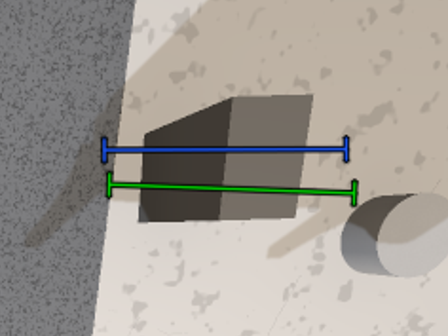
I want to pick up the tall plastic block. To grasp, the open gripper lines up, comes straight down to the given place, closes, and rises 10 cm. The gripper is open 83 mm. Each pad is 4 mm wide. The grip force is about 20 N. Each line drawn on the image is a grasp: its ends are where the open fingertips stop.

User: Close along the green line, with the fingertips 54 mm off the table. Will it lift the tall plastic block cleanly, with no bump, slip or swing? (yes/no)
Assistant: yes
